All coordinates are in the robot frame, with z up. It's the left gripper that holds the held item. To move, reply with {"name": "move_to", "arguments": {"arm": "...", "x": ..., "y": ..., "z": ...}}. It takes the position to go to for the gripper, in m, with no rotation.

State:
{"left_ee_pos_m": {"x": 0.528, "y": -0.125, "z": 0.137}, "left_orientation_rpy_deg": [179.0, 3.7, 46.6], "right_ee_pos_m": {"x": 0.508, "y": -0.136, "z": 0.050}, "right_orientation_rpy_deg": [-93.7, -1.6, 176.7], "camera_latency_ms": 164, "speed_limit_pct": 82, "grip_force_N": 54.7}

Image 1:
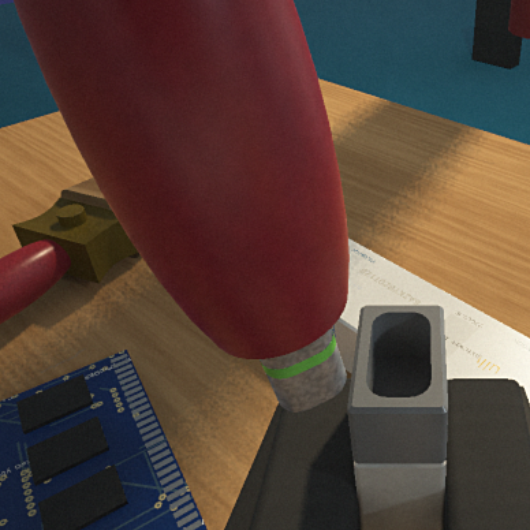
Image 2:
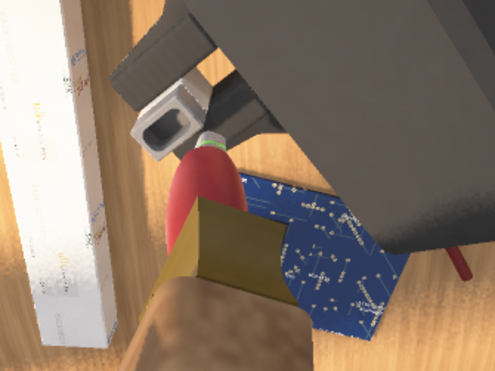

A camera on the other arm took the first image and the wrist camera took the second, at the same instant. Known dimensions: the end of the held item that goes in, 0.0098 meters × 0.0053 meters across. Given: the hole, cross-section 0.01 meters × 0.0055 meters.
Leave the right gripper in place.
{"name": "move_to", "arguments": {"arm": "right", "x": 0.508, "y": -0.136, "z": 0.050}}
